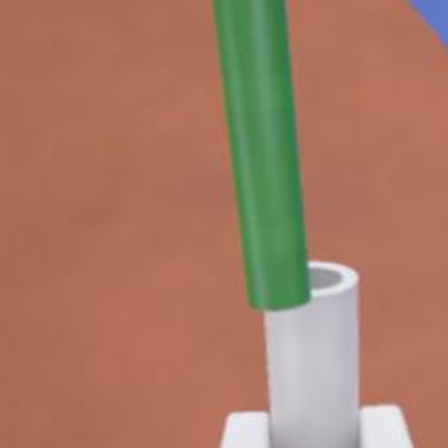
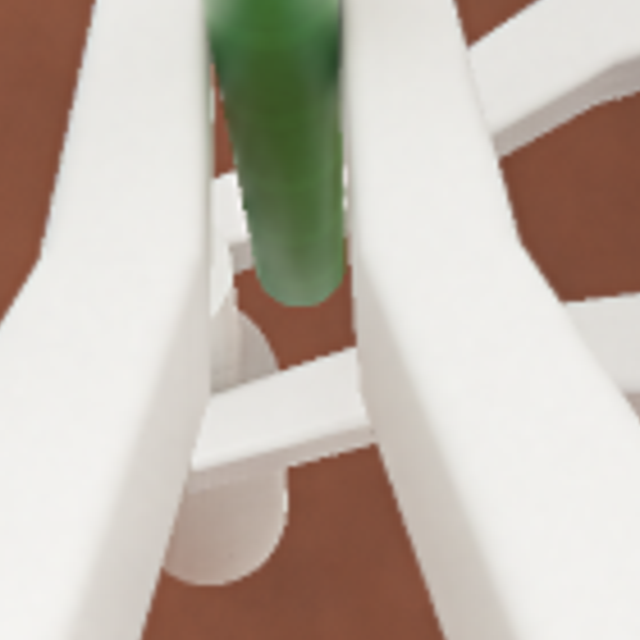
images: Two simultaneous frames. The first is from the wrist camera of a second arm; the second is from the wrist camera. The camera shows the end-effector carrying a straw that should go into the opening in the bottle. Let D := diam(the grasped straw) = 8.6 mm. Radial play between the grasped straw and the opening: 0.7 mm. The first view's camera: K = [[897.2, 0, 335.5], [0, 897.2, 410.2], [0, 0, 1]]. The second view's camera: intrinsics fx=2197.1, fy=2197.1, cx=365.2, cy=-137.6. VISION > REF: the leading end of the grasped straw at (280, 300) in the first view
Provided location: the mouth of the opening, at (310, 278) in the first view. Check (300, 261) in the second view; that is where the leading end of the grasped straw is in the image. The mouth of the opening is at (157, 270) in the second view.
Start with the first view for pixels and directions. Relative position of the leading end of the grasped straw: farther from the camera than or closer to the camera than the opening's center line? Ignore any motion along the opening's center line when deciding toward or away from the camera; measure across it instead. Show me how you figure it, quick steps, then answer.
The first view: tip at (280, 300), opening at (310, 278)
The second view: tip at (300, 261), opening at (157, 270)
Let g be the gap along the axis, d the offset away from the first view's camera, and s the offset to the right in the first view
s ≈ -4.4 mm
In the first view it looks -2.8 mm out along the axis: 0.94 g + 0.34 d + 0.01 s = -2.8
In the second view it looks 13.2 mm across the axis (right is positive): -1.0 d - 0.1 s = 13.2
Solving: g = 1.7 mm, d = -12.8 mm
So: closer

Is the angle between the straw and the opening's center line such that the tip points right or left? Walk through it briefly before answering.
Tip at (280, 300)
30 mm back along its center line: (255, 62)
If it were straight, that would be at (267, 62)
The difference has a component of 12.1 px left
At about 8.42 px/mm, that's 12.1 / 8.42 = 1.4 mm
Its rear end leans asin(1.4 / 30) = 3° that way, so its tip points right
So: right
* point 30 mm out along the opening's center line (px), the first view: (302, 63)
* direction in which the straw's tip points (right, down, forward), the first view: [0.07, 0.89, 0.44]
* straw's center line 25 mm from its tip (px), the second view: (292, 195)
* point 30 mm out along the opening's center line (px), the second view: (134, 169)
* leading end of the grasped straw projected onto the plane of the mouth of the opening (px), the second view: (300, 266)
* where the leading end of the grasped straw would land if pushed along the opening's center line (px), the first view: (280, 312)
